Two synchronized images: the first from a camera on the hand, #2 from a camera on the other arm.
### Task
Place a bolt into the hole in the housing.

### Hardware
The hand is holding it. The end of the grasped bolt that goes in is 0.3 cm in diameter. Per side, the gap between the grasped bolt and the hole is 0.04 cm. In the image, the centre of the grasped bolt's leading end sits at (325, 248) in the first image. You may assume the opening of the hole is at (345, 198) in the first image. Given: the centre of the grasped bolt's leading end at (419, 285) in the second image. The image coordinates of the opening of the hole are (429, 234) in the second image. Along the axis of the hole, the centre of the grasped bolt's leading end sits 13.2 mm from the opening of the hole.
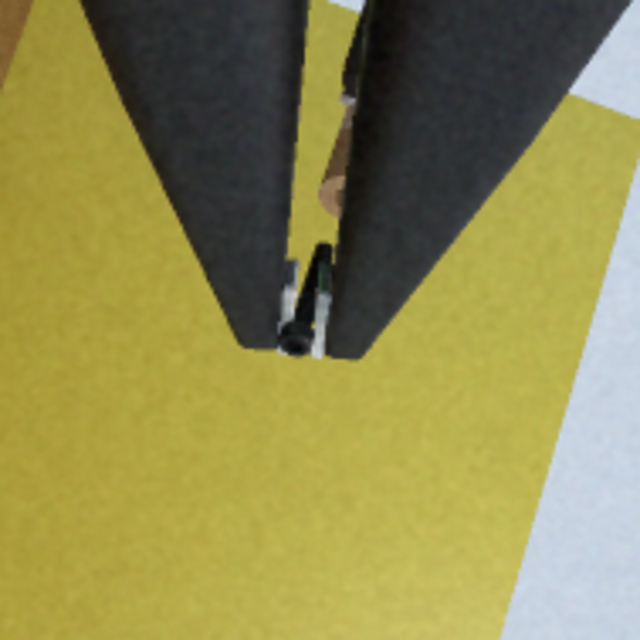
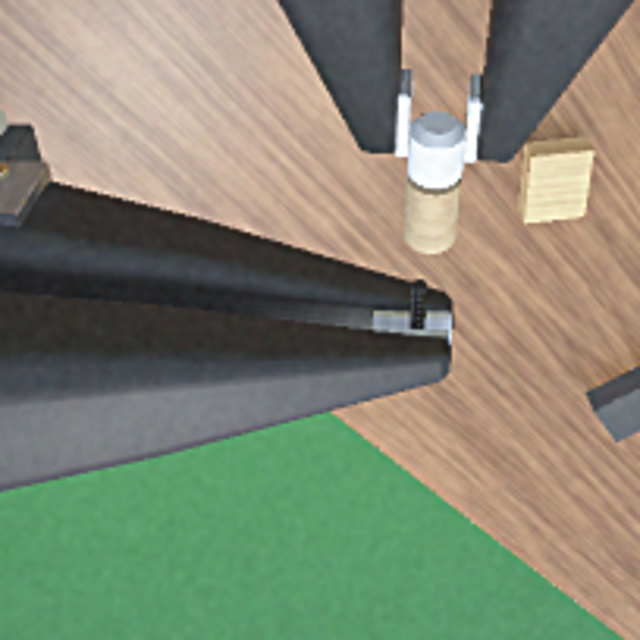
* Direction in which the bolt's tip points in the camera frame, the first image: [0.23, -0.72, 0.66]
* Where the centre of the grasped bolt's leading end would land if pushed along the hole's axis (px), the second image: (423, 232)
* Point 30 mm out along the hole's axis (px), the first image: (302, 336)
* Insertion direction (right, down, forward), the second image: [0.04, -0.74, -0.67]
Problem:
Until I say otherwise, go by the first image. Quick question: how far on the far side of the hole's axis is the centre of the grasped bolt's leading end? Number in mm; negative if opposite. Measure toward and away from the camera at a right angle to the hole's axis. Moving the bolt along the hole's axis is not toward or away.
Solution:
-1.0
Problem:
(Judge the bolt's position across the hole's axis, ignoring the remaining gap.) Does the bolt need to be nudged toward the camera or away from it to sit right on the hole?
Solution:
Away from it
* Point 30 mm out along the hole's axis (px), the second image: (421, 348)
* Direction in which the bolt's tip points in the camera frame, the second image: [0.04, -0.74, -0.67]
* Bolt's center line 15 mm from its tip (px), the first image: (302, 320)
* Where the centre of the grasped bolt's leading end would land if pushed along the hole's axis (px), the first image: (342, 192)
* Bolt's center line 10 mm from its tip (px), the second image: (417, 321)
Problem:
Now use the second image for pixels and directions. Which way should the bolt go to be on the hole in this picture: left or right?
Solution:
right
